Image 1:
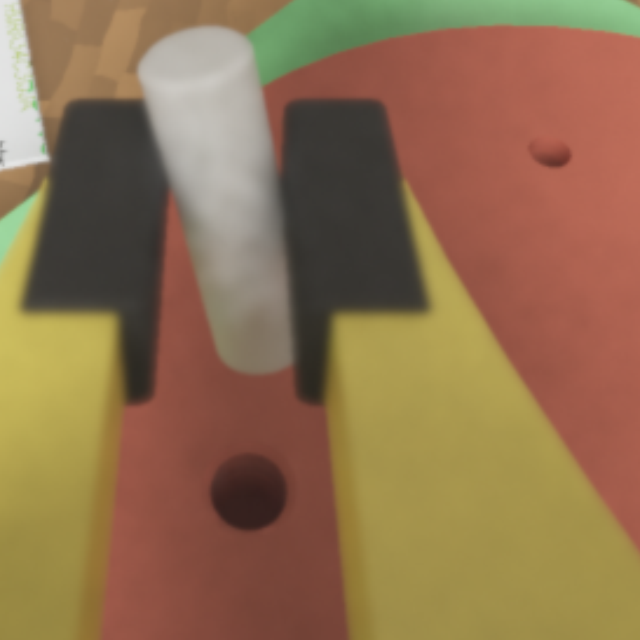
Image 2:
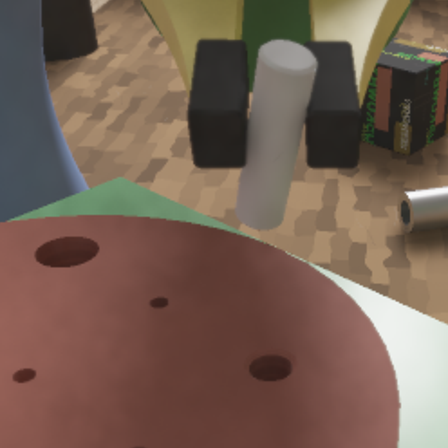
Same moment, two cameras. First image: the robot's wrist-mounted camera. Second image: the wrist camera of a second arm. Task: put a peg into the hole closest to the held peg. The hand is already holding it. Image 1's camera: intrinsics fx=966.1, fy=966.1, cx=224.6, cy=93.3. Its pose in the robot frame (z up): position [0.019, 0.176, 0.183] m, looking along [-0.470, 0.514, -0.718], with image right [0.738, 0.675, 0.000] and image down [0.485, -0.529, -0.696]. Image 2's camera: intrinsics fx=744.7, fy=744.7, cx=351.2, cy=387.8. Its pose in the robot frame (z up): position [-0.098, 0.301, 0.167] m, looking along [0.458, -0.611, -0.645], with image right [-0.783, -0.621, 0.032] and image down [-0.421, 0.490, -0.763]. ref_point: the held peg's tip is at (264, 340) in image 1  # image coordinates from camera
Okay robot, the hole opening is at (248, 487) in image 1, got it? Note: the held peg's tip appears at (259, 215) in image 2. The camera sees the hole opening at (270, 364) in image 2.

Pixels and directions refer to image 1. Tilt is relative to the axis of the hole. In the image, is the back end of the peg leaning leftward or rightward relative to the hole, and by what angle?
Leftward, 12°

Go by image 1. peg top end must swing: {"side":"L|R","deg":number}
{"side":"R","deg":12}

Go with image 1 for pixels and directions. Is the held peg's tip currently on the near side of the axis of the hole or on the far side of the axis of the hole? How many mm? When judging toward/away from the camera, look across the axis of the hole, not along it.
0 mm

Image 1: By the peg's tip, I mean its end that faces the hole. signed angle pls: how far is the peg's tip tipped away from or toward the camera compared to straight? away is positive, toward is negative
-12°

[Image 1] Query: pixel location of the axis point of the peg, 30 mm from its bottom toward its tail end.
(198, 70)

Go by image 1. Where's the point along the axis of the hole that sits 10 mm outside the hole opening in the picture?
(250, 451)

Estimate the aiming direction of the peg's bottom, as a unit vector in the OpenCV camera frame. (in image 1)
[0.19, 0.83, 0.53]

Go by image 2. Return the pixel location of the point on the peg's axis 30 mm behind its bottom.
(287, 64)

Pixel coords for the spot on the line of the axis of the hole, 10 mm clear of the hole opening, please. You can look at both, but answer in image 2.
(268, 326)

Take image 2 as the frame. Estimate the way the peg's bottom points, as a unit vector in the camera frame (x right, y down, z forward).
[-0.24, 0.59, 0.77]

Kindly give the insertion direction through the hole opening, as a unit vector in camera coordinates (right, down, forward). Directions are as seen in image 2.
[-0.03, 0.76, 0.65]

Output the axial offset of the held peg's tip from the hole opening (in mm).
35 mm

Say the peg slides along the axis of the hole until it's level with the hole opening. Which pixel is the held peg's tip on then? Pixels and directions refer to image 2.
(266, 363)

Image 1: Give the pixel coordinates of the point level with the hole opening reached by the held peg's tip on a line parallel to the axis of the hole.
(255, 489)

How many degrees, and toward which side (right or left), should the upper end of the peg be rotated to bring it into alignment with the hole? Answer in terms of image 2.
10° to the left
